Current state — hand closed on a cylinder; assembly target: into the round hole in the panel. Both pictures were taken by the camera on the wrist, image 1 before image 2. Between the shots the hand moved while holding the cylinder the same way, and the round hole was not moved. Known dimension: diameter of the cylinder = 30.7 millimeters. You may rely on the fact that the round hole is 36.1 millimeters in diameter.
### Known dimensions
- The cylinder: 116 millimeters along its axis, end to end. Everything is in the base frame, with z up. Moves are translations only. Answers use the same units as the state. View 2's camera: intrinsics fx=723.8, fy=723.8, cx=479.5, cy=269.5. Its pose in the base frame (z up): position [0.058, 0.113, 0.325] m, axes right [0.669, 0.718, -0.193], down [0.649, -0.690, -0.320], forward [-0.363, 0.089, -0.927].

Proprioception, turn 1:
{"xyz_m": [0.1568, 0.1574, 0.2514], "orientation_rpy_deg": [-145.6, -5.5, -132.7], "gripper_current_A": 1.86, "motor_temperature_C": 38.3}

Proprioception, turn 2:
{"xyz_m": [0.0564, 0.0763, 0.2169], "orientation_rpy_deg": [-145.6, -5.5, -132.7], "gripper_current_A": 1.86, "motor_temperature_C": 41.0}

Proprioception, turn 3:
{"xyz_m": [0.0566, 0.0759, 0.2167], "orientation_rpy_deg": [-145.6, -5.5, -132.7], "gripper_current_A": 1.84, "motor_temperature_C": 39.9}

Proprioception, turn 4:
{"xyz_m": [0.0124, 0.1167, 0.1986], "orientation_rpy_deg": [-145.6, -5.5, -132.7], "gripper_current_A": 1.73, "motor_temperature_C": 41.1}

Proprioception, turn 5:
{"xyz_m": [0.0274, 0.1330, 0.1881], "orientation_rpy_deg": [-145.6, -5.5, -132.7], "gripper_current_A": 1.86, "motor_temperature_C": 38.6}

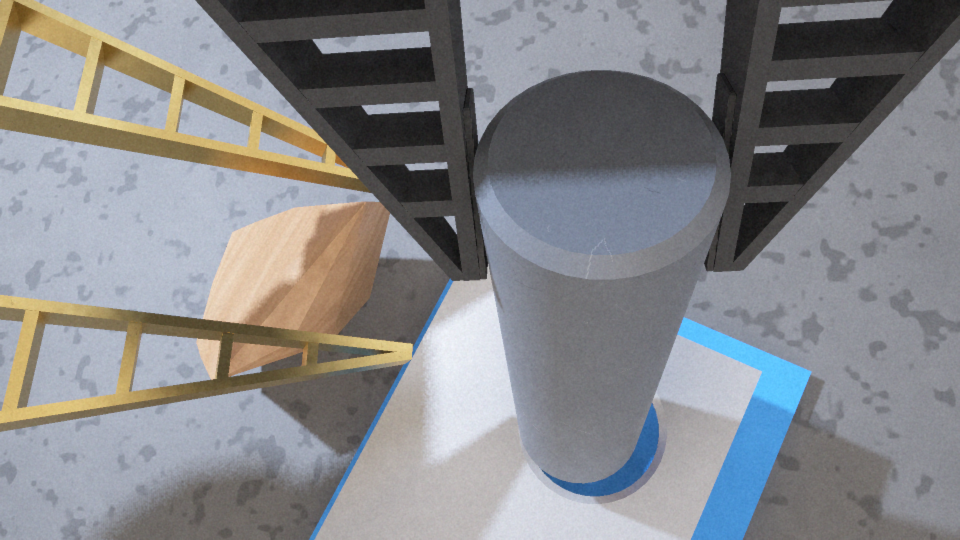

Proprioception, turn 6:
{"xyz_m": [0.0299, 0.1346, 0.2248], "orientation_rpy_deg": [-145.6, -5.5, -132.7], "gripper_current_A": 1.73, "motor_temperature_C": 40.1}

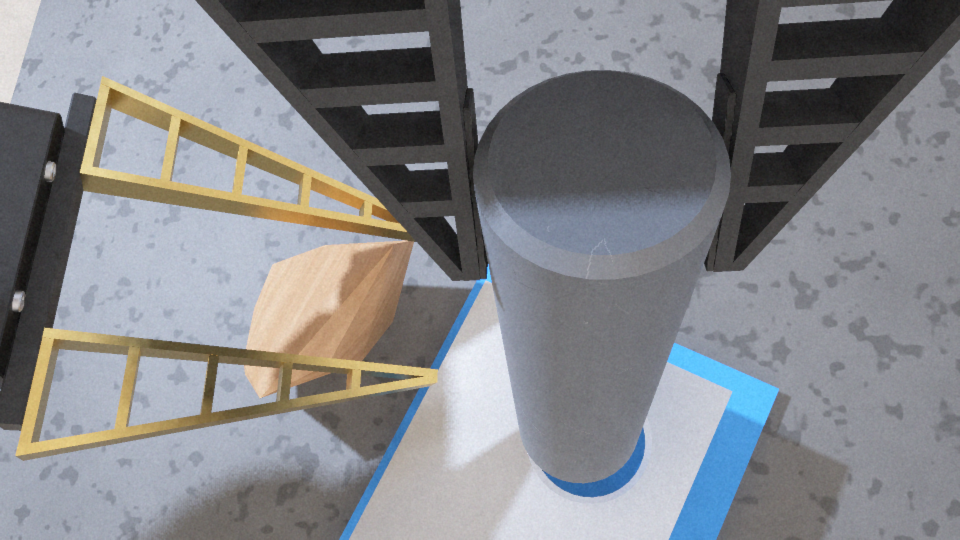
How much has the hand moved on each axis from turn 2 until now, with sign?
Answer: [-0.0265, 0.0583, 0.0079]
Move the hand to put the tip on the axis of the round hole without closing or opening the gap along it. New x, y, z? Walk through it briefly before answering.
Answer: Now at [0.0299, 0.1346, 0.2248]
Move by [-0.0009, 0.0009, 0.0000]
x: 0.0299 - 0.0009 = 0.0290
y: 0.1346 + 0.0009 = 0.1355
z: 0.2248 + 0.0000 = 0.2248
Final answer: [0.0290, 0.1355, 0.2248]
